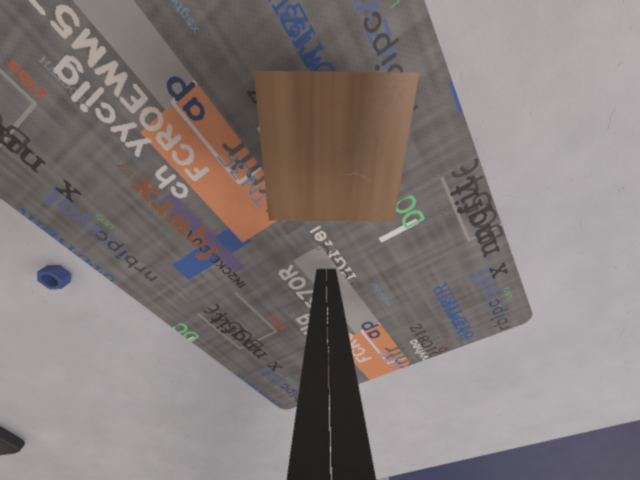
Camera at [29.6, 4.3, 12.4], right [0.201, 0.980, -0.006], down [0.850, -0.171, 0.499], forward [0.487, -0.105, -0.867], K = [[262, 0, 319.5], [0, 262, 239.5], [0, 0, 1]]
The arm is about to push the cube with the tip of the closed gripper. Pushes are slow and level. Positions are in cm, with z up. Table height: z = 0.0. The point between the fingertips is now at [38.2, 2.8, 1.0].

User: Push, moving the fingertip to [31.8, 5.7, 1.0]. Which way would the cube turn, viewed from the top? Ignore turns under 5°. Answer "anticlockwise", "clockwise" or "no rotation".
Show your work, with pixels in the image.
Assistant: The push goes from [326, 273] to [364, 142].
In the image, it goes mostly up.
The center of mass is at [331, 143]. Projected to the push's height, it's at [330, 138].
The push's line passes right of the center of mass.
Pushing up, right of the center of mass, turns it counterclockwise.
Answer: anticlockwise
